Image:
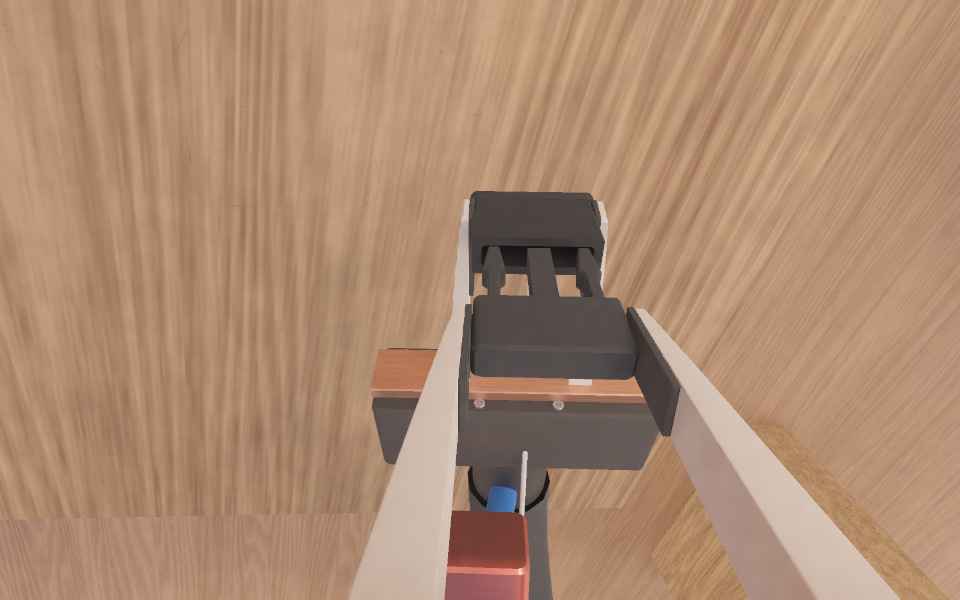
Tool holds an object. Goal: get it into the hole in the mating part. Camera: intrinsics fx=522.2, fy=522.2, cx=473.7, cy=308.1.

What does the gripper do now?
It's lined up and straight, so push it straight in.

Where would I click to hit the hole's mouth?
(537, 256)

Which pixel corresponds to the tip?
(537, 257)

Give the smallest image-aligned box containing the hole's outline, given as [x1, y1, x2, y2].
[480, 245, 595, 267]

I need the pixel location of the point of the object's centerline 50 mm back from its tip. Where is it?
(553, 364)

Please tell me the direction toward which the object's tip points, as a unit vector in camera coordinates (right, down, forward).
[0.03, -0.56, 0.83]

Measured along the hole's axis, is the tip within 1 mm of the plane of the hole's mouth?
yes

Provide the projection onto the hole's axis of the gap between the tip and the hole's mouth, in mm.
0.2 mm

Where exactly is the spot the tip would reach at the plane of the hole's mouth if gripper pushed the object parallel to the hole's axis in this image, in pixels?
(537, 256)
